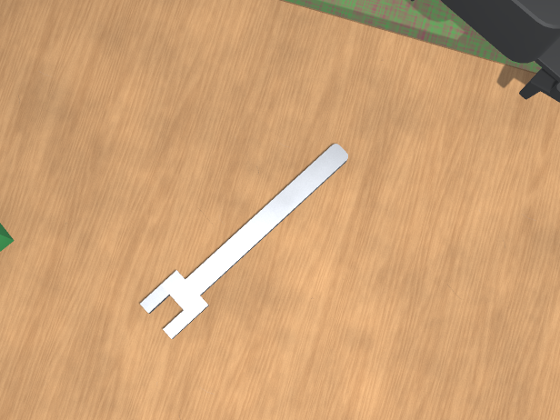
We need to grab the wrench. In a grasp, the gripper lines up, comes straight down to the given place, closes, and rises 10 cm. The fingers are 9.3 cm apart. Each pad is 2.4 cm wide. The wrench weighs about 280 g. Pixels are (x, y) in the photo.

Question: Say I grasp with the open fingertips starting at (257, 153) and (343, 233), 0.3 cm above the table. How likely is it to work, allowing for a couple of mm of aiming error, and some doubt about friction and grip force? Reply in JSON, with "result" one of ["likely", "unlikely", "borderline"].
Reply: {"result": "likely"}
